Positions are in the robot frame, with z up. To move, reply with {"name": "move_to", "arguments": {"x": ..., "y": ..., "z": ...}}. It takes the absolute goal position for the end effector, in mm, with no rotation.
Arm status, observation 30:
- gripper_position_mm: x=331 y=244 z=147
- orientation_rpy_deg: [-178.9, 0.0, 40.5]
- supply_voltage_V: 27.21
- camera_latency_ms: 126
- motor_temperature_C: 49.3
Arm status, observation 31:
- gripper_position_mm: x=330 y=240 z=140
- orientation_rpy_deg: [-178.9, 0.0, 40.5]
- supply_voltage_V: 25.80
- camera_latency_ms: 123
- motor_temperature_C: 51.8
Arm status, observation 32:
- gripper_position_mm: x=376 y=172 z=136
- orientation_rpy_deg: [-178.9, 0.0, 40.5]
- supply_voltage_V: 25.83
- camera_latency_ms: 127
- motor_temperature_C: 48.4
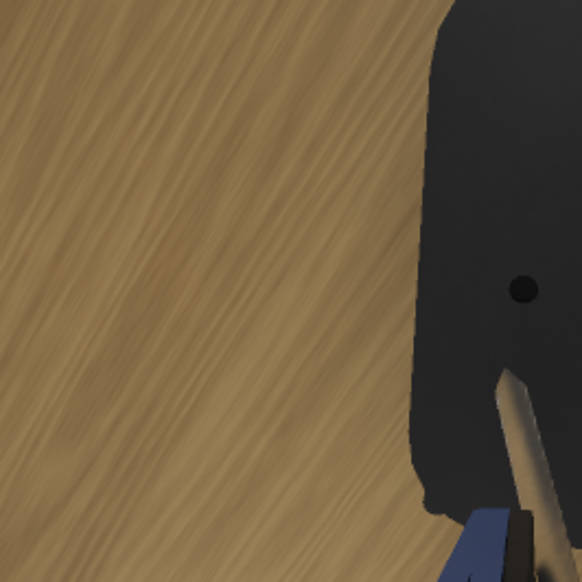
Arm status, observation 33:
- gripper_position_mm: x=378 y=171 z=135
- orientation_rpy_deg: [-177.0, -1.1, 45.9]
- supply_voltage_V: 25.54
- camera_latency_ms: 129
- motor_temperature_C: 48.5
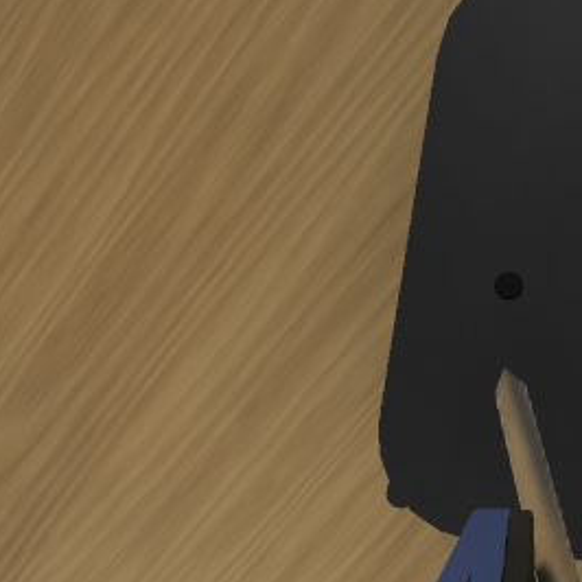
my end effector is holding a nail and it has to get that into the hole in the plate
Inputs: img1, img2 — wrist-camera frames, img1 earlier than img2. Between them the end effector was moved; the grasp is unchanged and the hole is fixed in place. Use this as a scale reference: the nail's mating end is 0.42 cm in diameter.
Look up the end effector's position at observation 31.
x=330 y=240 z=140
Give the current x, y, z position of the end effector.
x=378 y=171 z=135
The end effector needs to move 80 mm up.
{"name": "move_to", "arguments": {"x": 378, "y": 171, "z": 215}}
